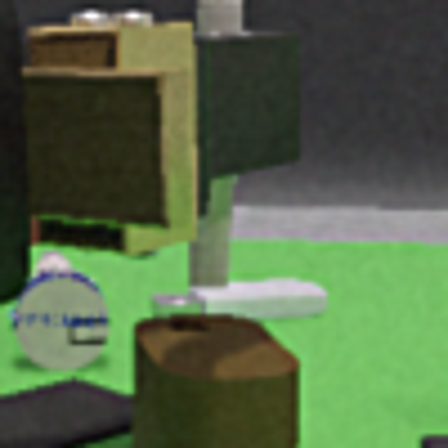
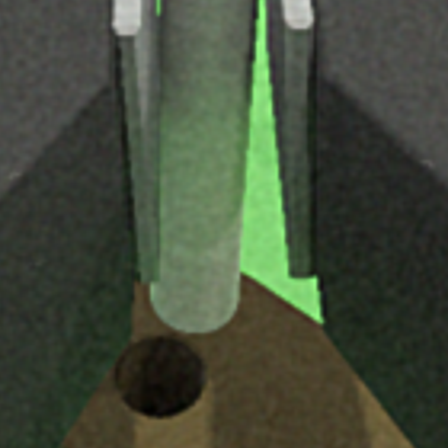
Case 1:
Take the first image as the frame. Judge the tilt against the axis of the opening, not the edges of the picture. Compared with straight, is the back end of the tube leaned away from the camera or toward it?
Toward the camera
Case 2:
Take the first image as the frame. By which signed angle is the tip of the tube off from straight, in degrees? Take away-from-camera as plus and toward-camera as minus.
+2°
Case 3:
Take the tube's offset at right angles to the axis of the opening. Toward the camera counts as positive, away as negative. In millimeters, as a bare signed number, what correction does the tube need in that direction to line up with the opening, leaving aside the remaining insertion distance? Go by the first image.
-1
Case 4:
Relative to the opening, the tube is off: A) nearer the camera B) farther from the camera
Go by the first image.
A
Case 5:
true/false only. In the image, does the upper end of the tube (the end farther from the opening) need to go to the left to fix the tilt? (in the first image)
true
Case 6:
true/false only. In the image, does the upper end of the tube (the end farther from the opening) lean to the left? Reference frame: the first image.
false
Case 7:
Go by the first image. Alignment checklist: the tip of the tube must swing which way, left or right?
right
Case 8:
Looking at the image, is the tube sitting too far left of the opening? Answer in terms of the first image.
No
